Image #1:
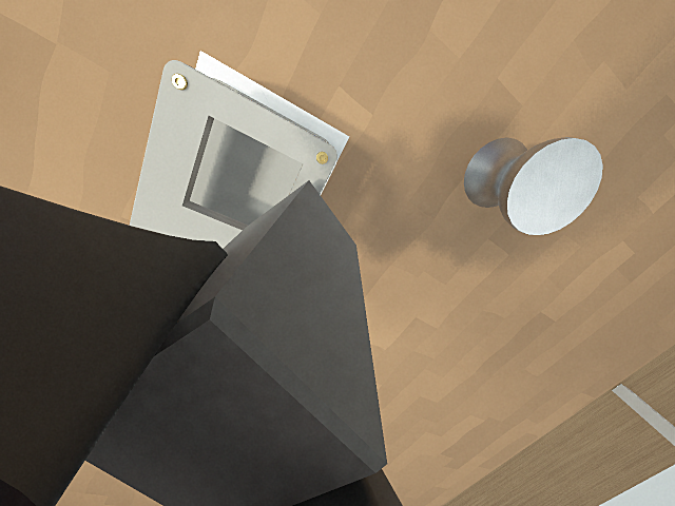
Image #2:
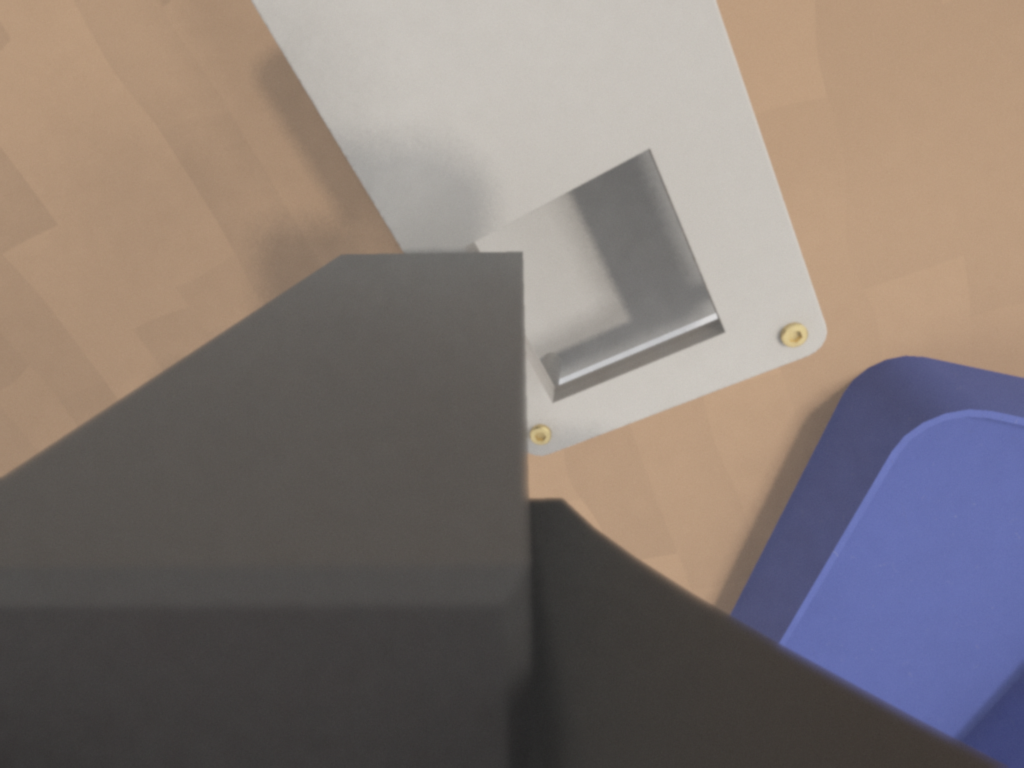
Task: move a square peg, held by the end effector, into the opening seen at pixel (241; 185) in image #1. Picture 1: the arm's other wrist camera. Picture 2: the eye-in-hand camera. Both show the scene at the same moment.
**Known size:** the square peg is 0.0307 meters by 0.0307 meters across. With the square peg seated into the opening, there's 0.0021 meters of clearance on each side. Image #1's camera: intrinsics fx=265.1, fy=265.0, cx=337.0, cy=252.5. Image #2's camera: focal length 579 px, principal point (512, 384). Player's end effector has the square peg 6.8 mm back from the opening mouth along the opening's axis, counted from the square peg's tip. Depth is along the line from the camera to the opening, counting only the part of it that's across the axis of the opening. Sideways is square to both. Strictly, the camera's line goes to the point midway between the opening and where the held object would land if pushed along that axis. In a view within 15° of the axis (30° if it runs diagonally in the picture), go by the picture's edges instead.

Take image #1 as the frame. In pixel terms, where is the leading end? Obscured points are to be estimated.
(302, 234)
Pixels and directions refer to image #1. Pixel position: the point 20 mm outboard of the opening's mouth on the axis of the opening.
(227, 198)
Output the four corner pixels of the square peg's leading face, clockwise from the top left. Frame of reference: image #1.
(251, 226), (308, 184), (352, 243), (296, 278)
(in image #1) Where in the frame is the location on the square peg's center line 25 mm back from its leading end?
(291, 261)
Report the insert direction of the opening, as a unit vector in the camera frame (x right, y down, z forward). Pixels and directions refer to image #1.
[-0.10, -0.44, 0.89]
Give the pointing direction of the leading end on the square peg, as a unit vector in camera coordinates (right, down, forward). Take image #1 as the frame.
[0.01, -0.39, 0.92]
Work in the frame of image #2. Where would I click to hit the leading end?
(438, 337)
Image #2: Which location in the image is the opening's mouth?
(595, 289)
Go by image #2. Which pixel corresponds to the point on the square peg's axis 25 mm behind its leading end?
(415, 393)
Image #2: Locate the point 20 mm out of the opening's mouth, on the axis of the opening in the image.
(596, 330)
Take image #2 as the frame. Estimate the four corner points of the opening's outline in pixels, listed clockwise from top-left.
(464, 246), (649, 148), (725, 332), (552, 403)
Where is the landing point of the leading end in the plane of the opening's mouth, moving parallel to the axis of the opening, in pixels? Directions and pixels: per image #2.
(447, 323)
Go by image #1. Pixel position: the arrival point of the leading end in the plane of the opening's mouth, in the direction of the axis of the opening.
(302, 228)
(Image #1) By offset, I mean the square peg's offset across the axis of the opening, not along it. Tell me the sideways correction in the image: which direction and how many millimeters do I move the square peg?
Left, 28 mm
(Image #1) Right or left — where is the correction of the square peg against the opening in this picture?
Left
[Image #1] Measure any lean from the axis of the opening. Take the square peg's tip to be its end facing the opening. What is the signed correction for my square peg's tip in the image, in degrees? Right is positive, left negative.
-7°
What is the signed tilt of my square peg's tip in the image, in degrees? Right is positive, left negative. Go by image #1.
7°
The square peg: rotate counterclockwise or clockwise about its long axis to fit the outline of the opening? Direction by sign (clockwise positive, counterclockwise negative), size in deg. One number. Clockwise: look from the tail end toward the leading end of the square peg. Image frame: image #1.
-27
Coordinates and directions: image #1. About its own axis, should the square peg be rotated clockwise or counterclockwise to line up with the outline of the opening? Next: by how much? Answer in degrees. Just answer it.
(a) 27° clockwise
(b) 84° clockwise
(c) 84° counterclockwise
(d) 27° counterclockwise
d
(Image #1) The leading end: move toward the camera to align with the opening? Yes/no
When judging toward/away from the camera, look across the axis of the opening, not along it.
Yes
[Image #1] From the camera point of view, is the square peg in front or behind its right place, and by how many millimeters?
Behind, 7 mm
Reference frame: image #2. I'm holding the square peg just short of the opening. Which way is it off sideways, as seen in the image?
Left.
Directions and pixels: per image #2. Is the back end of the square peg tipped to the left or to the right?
right
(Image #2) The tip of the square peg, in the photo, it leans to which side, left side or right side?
left
